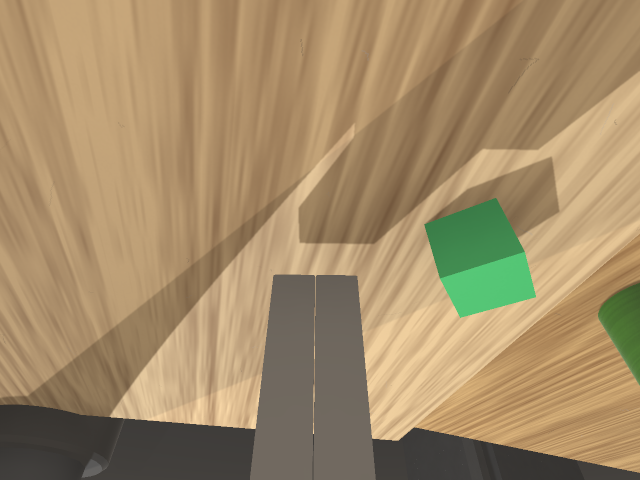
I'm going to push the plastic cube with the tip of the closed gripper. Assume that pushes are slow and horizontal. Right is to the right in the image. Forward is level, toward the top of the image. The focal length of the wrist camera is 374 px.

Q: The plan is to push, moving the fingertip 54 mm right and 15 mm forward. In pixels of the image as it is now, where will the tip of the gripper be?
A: (499, 257)

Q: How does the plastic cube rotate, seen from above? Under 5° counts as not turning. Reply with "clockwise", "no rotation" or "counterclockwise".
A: clockwise
